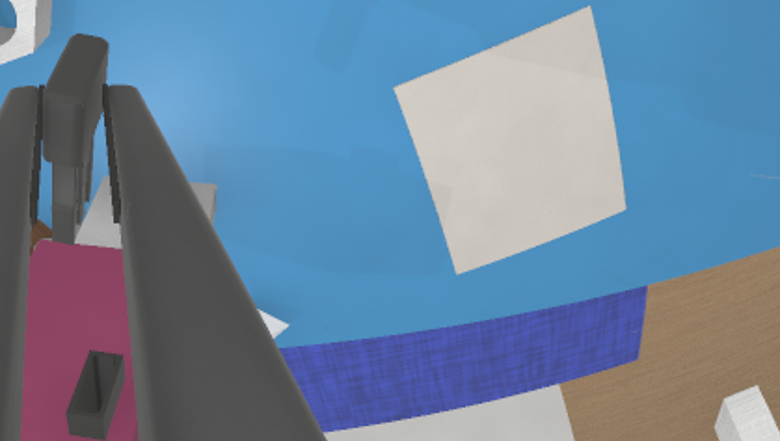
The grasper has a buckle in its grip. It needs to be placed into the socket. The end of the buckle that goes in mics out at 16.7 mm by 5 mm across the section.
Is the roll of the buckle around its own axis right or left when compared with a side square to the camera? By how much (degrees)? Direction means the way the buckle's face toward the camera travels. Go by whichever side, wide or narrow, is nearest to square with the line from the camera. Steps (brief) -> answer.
Across its tip, its midline runs from (61, 216) to (82, 221)
Square to the camera, that would run from (61, 218) to (82, 218)
So it's rolled about 15° left
So: Left, 15°
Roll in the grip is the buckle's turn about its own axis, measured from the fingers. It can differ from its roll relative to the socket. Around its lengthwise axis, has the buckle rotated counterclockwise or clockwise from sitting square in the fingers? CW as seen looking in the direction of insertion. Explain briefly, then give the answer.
Across its tip, its midline runs from (61, 216) to (82, 221)
Square in the fingers, that would run from (61, 218) to (82, 218)
So it's rolled about 17° clockwise
So: Clockwise
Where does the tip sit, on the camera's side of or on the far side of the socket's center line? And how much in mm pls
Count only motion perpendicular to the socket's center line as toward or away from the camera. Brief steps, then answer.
Tip at (71, 218), socket at (95, 383)
Gap along the axis ≈ 30.9 mm
Pushed straight in, it lands at (82, 314)
Its miss has a component of 70.2 px away from the camera
Scale that way ≈ 2.92 px/mm
Offset = 70.2 / 2.92 = 24.0 mm
So: Far side, 24.0 mm
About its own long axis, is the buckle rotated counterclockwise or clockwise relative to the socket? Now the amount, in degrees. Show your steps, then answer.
Across its tip, its midline runs from (61, 216) to (82, 221)
Matched to the socket, that would run from (61, 216) to (82, 221)
So it's rolled about 0°
So: 0°
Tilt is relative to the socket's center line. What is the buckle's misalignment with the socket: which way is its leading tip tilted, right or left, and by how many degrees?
Left, 5 degrees
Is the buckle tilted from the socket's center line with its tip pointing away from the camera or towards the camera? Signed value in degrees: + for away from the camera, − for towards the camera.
+16
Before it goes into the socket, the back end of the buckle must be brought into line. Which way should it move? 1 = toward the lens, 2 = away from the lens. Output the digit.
2
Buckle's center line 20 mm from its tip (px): (73, 158)
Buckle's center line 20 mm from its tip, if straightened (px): (63, 144)
